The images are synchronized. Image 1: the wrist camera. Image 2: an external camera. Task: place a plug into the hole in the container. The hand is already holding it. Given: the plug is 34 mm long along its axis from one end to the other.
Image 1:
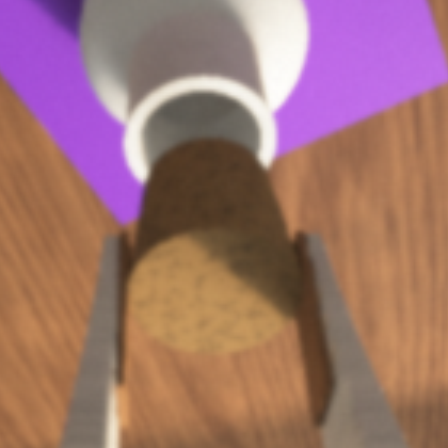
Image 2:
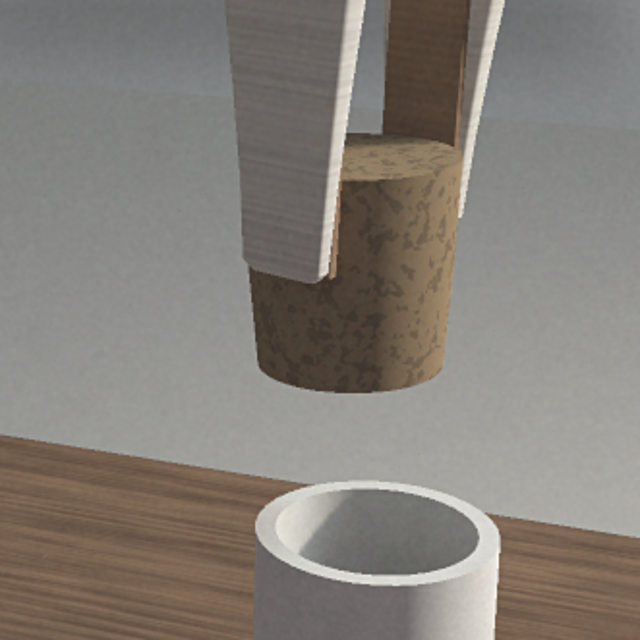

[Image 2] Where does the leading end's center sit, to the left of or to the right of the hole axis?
Left
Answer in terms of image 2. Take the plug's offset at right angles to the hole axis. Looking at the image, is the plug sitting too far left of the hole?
Yes
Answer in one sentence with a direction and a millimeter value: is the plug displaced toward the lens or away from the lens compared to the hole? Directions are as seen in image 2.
It is displaced 3.2 mm away from the lens.
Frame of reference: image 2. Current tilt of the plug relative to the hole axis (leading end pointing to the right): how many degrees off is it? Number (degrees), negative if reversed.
+2
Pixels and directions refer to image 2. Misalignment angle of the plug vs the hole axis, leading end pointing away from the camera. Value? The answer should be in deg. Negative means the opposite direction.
-1
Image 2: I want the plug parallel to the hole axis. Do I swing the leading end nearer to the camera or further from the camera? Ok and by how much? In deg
Further, 1°
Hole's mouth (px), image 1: (200, 144)
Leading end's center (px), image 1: (206, 192)
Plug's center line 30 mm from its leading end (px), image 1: (213, 281)
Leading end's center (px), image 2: (349, 362)
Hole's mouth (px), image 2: (376, 529)
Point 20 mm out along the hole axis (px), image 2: (381, 416)
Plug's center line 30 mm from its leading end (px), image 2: (350, 181)
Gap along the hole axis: 27.8 mm
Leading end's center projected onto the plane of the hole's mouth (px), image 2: (343, 519)
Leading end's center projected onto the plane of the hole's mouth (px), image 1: (201, 124)
